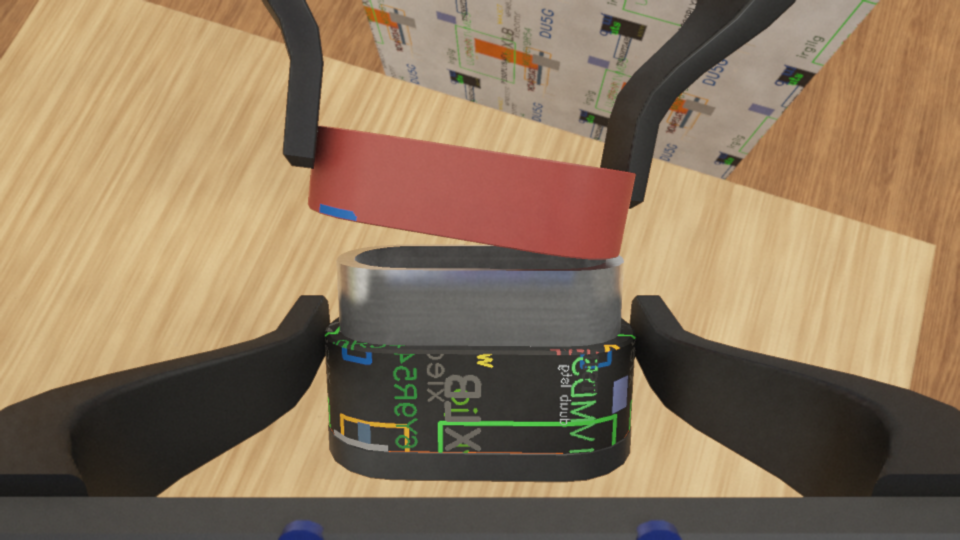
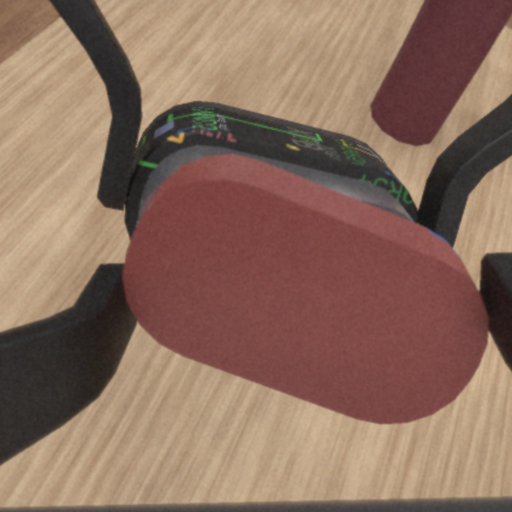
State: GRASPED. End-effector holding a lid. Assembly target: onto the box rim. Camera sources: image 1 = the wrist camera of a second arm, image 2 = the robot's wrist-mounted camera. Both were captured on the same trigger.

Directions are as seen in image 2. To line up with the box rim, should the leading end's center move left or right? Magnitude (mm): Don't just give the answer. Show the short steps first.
Leading end at [306, 271], box rim at [285, 254]
Gap along the axis ≈ 5.9 mm
Pushed straight on, it lands at [302, 258]
Its miss has a component of 14.5 px right
Scale that way ≈ 5.12 px/mm
Offset = 14.5 / 5.12 = 2.8 mm
Final answer: 2.8 mm left
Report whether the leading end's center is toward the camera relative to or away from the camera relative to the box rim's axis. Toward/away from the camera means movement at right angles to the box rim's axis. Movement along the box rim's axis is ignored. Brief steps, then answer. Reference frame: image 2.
Image 2: leading end at [306, 271], box rim at [285, 254]
Image 1: leading end at [463, 227], box rim at [480, 256]
Let g be the gap along the axis, d the offset away from image 2's camera, and s the offset to the right in image 2
s ≈ 2.8 mm
In image 2 it looks 4.2 mm out along the axis: 0.43 g + 0.9 d - 0.02 s = 4.2
In image 1 it looks 5.9 mm out along the axis: 0.98 g + 0.16 d - 0.1 s = 5.9
Solving: g = 6.0 mm, d = 1.9 mm
Final answer: away
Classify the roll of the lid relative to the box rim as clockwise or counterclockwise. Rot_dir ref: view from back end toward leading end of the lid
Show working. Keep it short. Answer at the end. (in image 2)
Across its leading end, its midline runs from [148, 210] to [456, 329]
Matched to the box rim, that would run from [143, 228] to [464, 313]
So it's rolled about 7° clockwise
Final answer: clockwise
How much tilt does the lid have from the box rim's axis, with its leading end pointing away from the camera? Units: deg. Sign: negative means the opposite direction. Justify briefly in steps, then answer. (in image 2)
Leading end at [306, 271]
10 mm back along its center line: [307, 294]
If it were straight, that would be at [315, 296]
The difference has a component of 3.7 px toward the camera
At about 4.99 px/mm, that's 3.7 / 4.99 = 0.7 mm
Its back end leans asin(0.7 / 10) = 4° that way, so its leading end points away from the camera
Final answer: +4
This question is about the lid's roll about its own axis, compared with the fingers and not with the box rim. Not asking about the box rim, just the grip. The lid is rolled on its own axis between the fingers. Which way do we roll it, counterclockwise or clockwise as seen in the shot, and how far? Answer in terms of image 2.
Counterclockwise, 25°
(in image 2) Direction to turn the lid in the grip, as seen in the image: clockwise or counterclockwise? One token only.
counterclockwise
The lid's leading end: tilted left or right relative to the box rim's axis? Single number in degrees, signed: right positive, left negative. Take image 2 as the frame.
+7
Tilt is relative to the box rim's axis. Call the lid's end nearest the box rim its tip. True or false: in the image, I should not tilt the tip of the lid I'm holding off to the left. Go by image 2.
False
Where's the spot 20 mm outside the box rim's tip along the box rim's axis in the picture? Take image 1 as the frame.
[480, 157]
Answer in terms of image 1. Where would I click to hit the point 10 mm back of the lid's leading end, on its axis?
[470, 178]
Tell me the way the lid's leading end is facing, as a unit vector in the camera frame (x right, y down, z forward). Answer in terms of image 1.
[-0.15, 0.97, 0.20]
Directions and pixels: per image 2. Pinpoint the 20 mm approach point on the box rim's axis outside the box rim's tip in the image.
[300, 303]
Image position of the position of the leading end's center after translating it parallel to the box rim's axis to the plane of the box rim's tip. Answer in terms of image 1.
[463, 256]
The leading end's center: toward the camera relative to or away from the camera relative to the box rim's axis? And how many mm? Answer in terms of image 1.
0.1 mm away
